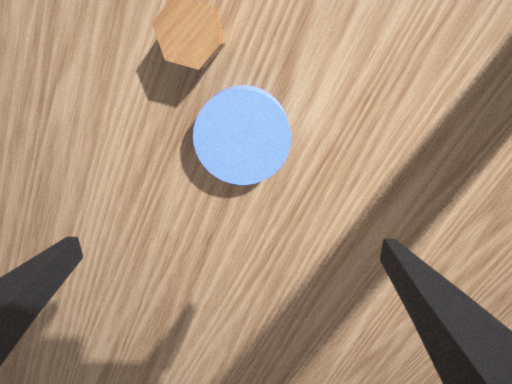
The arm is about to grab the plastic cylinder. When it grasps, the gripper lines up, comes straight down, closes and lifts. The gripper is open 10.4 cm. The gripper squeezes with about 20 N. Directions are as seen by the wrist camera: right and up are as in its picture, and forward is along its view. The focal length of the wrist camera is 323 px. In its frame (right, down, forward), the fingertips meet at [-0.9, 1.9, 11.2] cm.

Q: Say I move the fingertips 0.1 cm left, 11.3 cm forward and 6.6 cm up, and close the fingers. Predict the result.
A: It's held firmly, and lifts cleanly.
